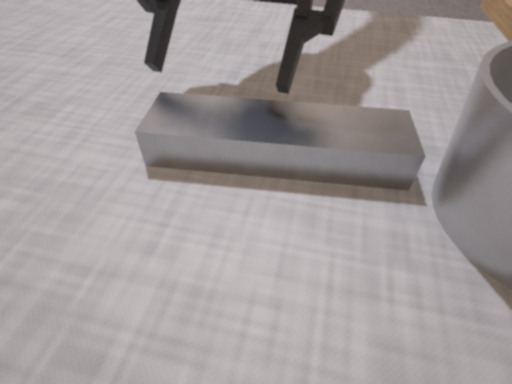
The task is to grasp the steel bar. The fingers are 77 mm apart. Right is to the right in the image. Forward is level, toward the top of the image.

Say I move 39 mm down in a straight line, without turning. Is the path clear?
No.
